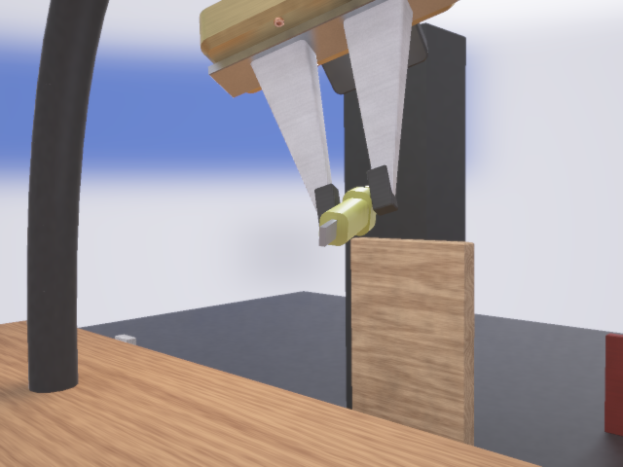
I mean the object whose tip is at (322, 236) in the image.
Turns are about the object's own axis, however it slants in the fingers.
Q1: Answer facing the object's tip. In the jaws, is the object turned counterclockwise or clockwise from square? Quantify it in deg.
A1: clockwise, 24°
